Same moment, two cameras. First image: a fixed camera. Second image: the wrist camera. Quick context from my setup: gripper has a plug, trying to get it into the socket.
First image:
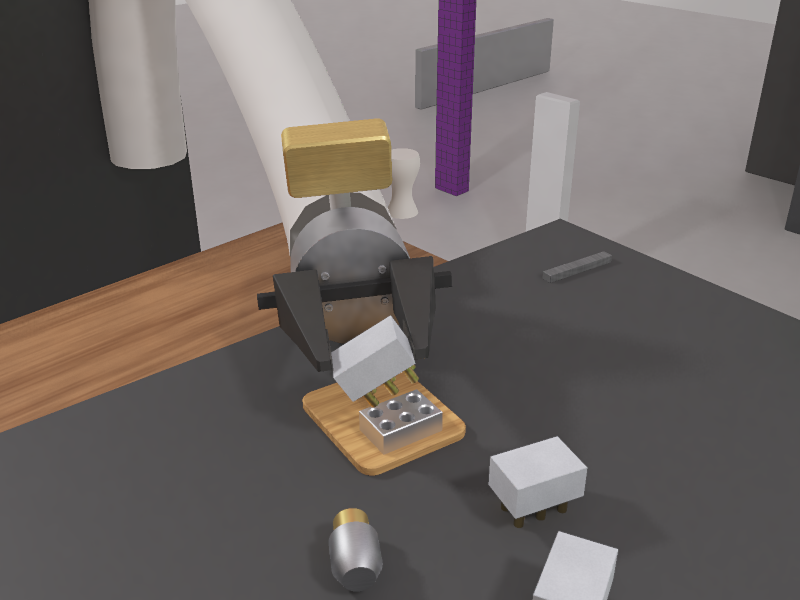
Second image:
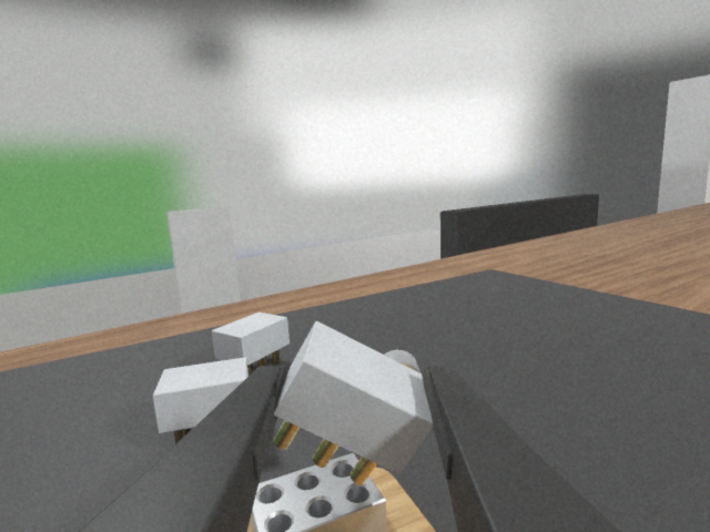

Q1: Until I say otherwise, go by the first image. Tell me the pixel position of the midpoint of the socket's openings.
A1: (400, 411)
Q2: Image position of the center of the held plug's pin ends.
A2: (393, 386)
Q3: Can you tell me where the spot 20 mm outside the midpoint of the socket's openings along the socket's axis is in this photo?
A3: (400, 379)
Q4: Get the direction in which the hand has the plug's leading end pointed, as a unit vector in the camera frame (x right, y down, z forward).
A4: [0.53, 0.73, 0.43]
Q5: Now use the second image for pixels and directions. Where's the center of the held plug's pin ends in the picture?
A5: (321, 446)
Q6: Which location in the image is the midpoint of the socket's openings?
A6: (313, 493)
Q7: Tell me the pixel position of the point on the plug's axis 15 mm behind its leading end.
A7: (345, 407)
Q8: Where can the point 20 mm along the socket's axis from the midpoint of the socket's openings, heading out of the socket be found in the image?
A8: (308, 434)
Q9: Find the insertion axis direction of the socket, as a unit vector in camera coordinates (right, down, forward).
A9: [0.05, 0.98, 0.21]
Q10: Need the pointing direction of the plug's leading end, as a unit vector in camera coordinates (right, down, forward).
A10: [-0.48, 0.84, 0.24]
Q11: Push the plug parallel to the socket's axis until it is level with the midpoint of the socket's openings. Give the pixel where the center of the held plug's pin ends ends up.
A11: (325, 493)
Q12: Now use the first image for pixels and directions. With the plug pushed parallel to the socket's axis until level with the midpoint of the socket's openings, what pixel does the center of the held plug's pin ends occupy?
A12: (393, 411)
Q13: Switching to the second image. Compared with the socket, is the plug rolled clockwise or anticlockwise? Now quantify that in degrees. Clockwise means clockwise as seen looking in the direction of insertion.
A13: 24° clockwise
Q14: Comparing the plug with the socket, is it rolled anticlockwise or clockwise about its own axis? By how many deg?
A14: 24° clockwise
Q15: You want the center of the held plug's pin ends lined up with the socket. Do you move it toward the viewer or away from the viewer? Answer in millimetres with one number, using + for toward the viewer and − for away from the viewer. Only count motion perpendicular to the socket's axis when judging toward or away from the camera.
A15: -0.9
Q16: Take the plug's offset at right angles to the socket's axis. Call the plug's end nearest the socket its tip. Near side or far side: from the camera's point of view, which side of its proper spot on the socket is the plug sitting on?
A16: Near side
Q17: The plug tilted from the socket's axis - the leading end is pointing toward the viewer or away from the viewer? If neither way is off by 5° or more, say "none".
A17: Away
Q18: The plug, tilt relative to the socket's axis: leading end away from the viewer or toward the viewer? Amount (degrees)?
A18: 10° away
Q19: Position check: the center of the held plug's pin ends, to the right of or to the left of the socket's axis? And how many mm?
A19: 3.5 mm right
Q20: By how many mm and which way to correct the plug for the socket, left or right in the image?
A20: 3.5 mm left
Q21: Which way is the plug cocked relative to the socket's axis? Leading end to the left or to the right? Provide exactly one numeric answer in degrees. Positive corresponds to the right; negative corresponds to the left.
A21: -30
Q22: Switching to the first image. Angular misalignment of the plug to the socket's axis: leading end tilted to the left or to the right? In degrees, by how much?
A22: 32° right
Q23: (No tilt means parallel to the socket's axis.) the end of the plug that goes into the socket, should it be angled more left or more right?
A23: left
